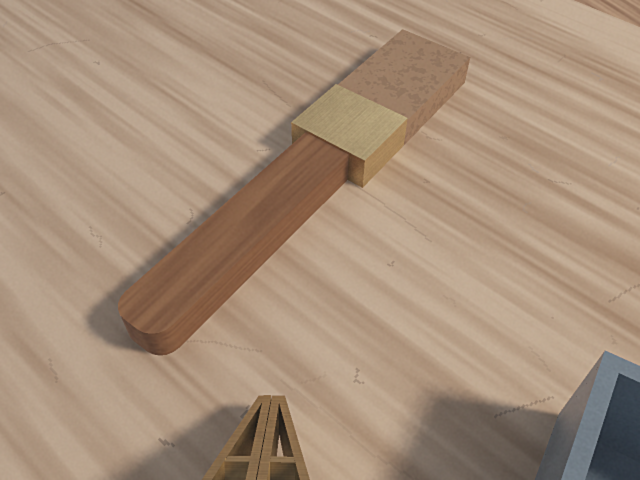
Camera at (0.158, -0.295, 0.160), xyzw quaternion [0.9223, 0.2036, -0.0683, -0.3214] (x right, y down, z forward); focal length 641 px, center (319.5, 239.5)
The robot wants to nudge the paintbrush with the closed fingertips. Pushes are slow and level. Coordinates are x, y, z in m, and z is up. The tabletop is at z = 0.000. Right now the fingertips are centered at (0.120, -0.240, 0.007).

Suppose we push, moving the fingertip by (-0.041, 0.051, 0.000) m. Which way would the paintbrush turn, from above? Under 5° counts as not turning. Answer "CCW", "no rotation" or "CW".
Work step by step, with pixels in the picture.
The push goes from (272, 411) to (231, 218).
In the picture, it goes mostly up.
The center of mass is at (326, 155).
The push's line passes left of the center of mass.
Pushing up, left of the center of mass, turns it clockwise.
Answer: CW
